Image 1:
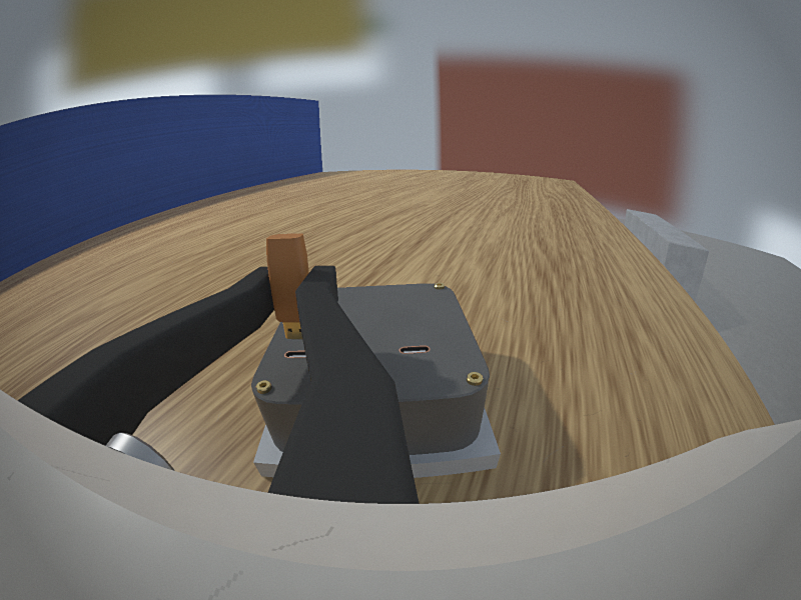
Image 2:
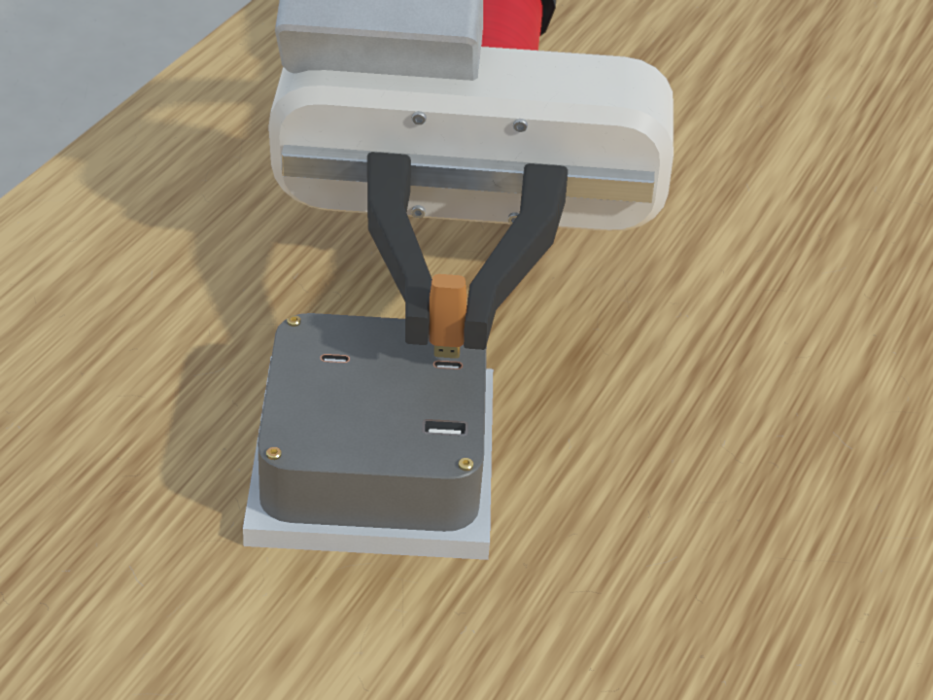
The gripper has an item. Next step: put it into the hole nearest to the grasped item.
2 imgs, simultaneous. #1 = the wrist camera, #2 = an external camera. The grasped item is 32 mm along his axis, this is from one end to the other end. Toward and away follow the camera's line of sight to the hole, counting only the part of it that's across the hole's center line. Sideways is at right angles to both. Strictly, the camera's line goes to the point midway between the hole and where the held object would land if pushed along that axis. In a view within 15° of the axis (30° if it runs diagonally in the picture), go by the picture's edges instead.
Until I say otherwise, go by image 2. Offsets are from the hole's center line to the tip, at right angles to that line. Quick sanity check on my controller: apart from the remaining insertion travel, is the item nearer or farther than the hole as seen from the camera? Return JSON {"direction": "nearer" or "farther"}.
{"direction": "nearer"}
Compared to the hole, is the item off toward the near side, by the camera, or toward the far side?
Toward the near side, 1 mm.
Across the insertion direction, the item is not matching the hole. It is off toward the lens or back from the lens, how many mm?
Toward the lens, 1 mm.
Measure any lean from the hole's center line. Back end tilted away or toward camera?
toward
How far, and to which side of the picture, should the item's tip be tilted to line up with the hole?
2° to the left
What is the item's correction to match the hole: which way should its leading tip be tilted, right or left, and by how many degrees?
Left, 2 degrees
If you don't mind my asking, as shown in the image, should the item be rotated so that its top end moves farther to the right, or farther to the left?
Its top end should move 2° farther to the right.
